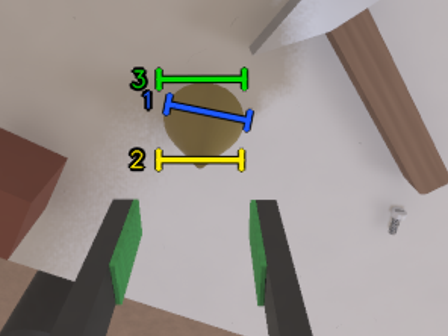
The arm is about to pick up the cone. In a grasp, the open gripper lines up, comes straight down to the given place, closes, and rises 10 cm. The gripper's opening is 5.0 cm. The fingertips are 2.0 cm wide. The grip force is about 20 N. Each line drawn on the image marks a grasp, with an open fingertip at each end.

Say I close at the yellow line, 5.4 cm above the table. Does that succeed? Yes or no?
Yes
